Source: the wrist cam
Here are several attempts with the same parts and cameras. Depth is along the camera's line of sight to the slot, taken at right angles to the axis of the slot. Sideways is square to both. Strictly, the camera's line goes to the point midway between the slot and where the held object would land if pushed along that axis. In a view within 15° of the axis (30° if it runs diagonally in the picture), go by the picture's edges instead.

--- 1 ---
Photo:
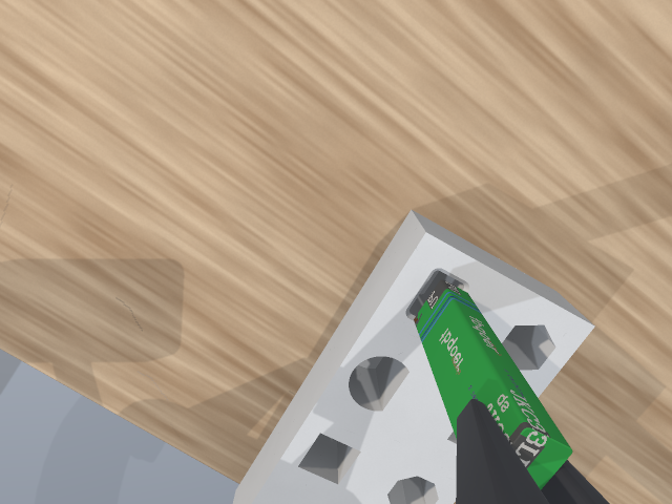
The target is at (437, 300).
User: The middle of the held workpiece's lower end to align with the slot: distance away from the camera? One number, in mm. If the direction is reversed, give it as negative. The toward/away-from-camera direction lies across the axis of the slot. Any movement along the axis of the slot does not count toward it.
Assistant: 0.0
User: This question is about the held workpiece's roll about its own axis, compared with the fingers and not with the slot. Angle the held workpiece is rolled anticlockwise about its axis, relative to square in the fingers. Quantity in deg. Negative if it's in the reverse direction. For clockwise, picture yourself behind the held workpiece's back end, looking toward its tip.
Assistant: 0
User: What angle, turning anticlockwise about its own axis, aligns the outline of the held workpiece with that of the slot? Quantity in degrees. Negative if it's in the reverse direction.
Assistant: 0
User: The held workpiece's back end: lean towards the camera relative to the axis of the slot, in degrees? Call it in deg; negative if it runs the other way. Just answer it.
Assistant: 0
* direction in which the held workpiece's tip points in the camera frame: [-0.01, -0.32, 0.95]
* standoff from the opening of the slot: 6.7 mm

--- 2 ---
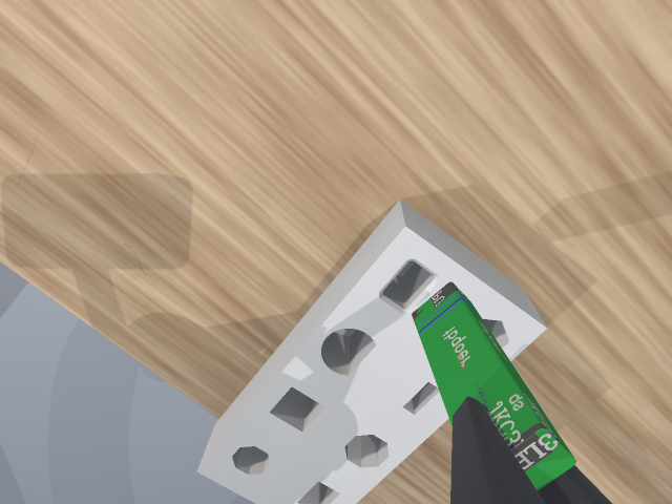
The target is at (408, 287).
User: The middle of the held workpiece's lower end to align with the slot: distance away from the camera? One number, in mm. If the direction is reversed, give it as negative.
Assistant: 2.9
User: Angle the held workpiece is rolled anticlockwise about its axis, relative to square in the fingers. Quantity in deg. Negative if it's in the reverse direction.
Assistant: -17
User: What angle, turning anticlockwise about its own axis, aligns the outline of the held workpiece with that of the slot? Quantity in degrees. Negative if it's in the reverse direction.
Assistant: 10
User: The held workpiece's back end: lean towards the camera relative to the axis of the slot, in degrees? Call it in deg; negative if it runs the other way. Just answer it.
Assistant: 5
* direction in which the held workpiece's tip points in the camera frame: [-0.01, -0.31, 0.95]
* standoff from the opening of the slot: 28.3 mm

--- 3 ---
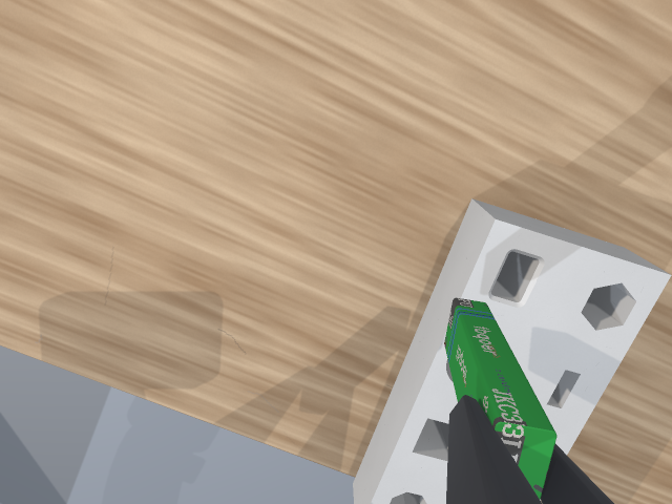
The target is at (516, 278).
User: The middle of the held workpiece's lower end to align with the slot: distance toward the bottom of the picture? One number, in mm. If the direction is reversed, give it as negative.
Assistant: -9.5
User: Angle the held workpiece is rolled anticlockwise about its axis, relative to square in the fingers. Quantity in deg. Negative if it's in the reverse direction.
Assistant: 22
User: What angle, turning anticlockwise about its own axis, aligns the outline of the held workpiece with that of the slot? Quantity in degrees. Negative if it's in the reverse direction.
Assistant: -11
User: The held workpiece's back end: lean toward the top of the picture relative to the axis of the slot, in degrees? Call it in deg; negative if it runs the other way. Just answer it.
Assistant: 6
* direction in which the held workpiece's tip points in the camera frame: [0.12, -0.23, 0.97]
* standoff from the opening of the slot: 23.5 mm

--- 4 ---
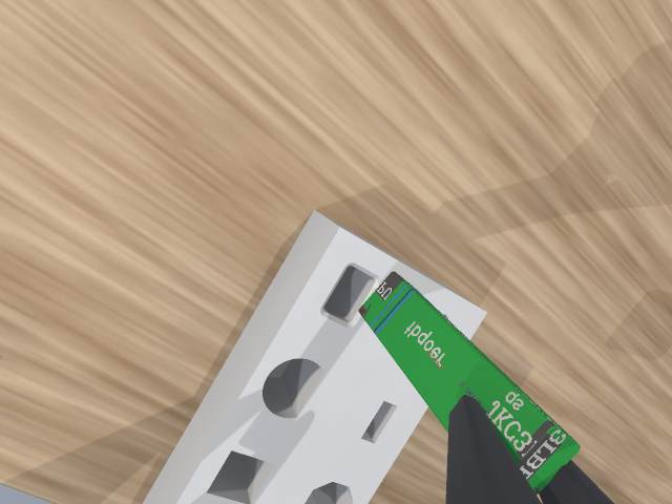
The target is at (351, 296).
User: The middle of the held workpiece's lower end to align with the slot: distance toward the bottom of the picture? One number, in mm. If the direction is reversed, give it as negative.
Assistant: 2.9
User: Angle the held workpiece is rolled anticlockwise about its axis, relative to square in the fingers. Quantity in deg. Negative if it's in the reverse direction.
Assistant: -12
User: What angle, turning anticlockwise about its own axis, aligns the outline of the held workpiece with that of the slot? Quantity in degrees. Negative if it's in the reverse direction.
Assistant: 9
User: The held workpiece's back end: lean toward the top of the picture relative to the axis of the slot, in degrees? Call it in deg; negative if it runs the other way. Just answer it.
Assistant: -6
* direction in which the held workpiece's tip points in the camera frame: [-0.30, -0.36, 0.88]
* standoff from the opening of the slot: 14.7 mm

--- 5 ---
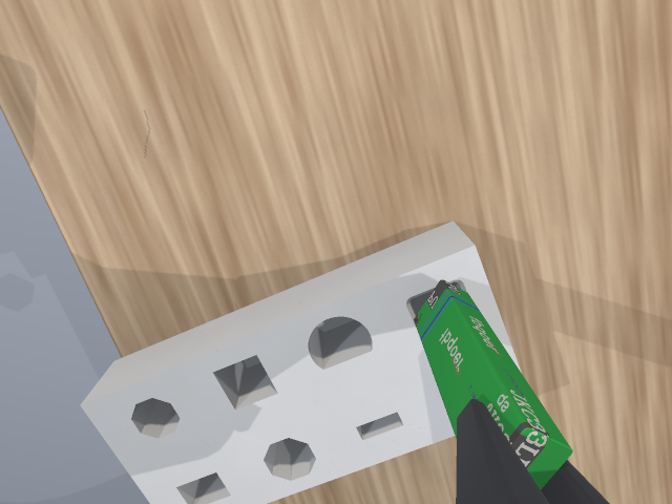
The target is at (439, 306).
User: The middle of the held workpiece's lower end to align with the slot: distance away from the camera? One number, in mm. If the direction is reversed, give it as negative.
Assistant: 4.8
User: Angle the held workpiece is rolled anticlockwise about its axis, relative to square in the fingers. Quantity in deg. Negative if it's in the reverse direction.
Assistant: 0
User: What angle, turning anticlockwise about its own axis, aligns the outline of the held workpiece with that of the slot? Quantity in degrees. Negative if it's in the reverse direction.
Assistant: -37
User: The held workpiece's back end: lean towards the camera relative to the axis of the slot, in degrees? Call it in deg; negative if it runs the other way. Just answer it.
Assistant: 0
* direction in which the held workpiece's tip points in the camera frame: [-0.01, -0.32, 0.95]
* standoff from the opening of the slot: 10.3 mm
